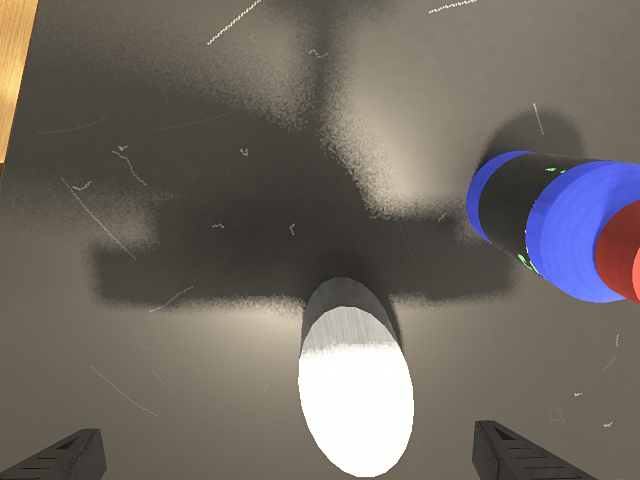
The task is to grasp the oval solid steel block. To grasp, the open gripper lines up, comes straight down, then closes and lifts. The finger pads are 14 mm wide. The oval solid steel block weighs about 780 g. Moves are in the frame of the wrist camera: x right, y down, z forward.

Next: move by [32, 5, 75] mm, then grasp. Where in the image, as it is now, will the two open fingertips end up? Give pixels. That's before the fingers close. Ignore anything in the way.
[252, 382] and [483, 377]

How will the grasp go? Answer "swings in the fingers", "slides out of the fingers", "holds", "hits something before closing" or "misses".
holds
